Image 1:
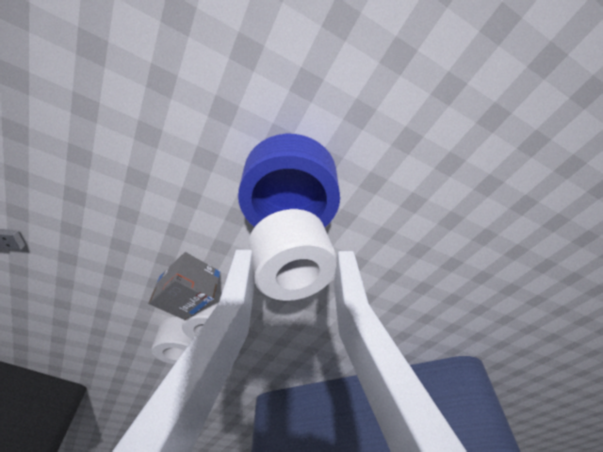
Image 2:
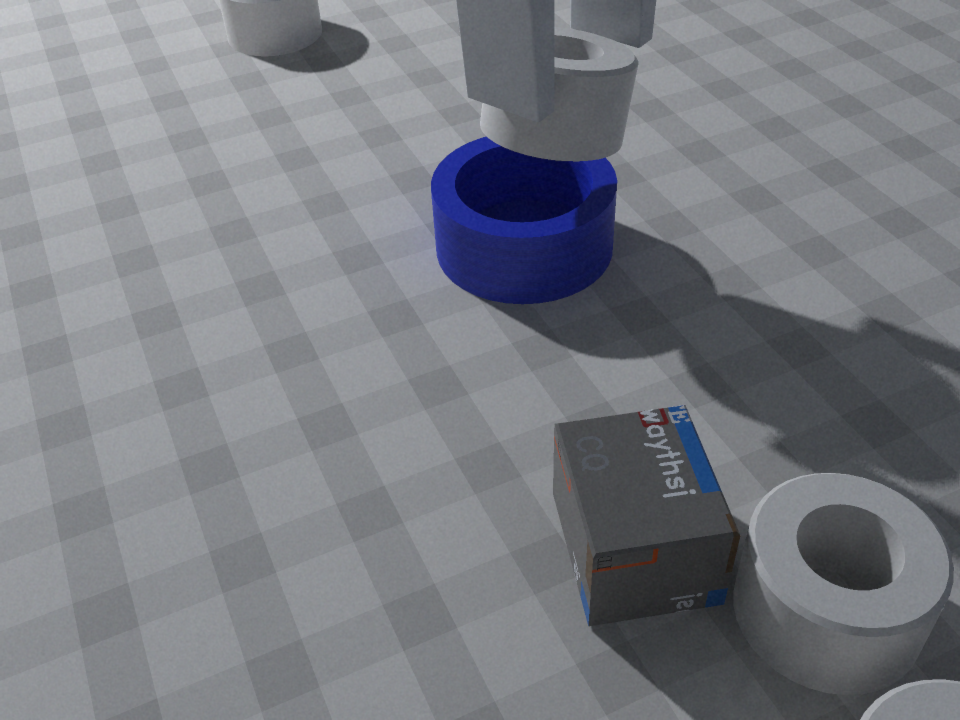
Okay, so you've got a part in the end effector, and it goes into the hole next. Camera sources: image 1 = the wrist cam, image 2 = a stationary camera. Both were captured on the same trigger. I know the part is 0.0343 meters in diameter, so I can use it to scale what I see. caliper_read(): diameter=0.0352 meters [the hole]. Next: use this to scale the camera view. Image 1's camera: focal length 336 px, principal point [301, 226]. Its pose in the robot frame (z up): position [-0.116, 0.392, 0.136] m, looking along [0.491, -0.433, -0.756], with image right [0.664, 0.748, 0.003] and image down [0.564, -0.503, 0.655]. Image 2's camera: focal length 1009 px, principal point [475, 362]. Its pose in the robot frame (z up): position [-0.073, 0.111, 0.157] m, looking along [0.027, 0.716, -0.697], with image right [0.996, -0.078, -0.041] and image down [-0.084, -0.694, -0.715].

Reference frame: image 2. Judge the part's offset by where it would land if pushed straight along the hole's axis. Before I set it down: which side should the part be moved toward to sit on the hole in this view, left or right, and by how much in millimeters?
Left, 7 millimeters

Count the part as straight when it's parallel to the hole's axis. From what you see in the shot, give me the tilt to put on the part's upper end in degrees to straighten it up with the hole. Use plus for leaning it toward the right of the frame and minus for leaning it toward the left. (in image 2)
-8°

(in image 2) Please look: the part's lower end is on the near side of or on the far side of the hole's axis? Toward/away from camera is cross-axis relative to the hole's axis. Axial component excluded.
near side

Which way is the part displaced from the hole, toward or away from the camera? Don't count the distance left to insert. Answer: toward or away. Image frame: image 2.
toward

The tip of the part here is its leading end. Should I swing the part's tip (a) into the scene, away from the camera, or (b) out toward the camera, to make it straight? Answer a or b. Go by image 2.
a
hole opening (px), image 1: [289, 201]
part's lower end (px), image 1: [287, 240]
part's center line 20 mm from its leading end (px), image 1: [297, 274]
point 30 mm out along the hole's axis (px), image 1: [287, 246]
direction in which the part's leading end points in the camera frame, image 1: [-0.24, -0.64, 0.73]
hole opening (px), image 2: [523, 180]
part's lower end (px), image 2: [551, 132]
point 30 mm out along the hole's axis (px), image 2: [522, 73]
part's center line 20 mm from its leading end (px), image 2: [564, 48]
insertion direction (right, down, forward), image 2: [0.04, 0.72, 0.70]
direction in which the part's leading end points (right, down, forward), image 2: [-0.11, 0.83, 0.55]
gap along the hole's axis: 17 mm
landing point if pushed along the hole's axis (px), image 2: [550, 192]
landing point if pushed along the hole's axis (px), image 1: [288, 215]
